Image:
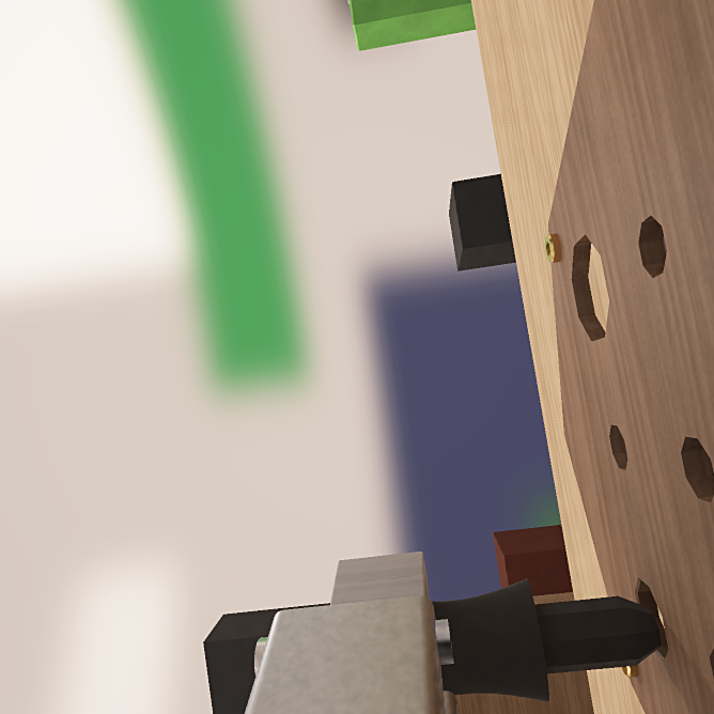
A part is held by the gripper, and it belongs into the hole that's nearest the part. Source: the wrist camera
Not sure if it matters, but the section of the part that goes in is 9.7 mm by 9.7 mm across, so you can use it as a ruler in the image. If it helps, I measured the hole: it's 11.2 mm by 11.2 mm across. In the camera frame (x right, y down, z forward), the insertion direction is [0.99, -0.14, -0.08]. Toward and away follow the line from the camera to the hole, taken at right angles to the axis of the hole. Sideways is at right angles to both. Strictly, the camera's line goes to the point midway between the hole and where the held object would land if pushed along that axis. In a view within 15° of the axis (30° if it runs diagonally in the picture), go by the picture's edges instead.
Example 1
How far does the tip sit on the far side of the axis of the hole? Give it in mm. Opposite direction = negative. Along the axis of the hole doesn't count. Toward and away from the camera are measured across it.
-0.5

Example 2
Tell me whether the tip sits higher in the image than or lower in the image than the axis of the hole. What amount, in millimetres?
Lower, 1.4 mm

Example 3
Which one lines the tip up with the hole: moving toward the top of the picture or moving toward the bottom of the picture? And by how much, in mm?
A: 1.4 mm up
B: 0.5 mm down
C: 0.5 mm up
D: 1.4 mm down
A
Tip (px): (653, 627)
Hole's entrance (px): (650, 618)
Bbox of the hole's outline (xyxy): [636, 581, 666, 657]
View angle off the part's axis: 74°

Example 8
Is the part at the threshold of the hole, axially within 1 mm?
Yes
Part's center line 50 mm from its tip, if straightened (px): (363, 655)
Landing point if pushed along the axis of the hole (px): (654, 627)
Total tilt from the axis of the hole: 0°
